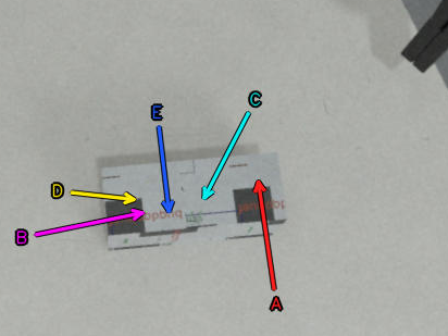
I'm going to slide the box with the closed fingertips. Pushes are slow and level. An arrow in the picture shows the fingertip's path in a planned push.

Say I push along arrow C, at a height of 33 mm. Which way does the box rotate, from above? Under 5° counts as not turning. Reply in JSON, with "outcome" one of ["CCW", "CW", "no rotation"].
{"outcome": "CW"}
